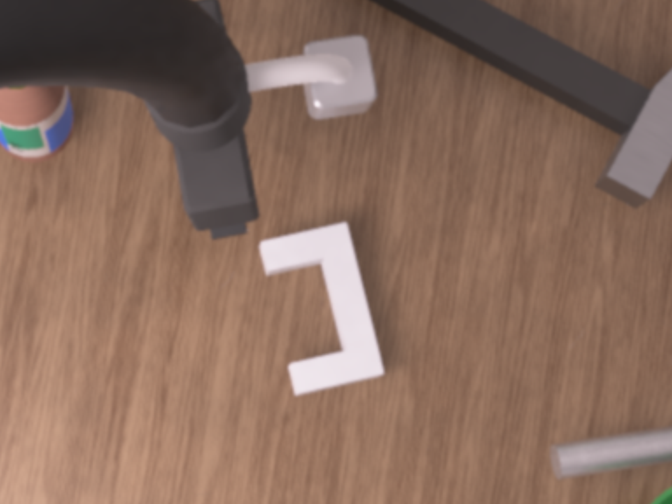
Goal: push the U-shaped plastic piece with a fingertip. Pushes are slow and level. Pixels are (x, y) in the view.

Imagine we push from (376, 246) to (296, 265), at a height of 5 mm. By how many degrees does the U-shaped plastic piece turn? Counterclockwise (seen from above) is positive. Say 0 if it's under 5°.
36
